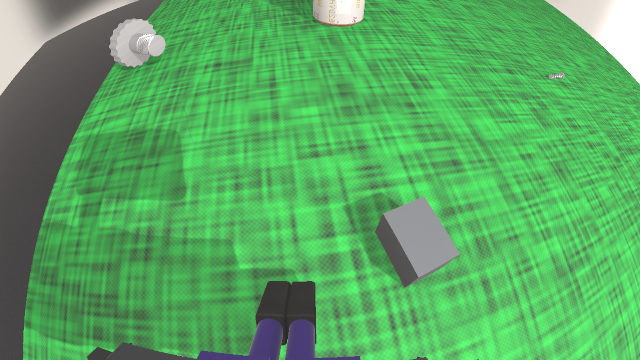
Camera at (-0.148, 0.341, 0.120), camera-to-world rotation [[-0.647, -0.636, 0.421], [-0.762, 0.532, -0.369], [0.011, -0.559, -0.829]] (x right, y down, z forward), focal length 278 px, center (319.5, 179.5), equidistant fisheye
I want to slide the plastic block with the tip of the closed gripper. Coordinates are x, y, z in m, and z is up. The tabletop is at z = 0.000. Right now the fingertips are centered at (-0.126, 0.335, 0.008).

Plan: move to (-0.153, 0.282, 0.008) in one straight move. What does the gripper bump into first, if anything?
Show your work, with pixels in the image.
Path of the gripper's tip: (291, 294) to (426, 259)
Height above the table: 0.008 m to 0.008 m
After 0.038 m, a finger hits the plastic block at (402, 260).
Answer: The plastic block

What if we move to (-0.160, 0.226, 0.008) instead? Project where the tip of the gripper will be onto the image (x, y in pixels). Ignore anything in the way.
(493, 197)

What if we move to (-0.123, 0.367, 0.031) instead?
(204, 331)
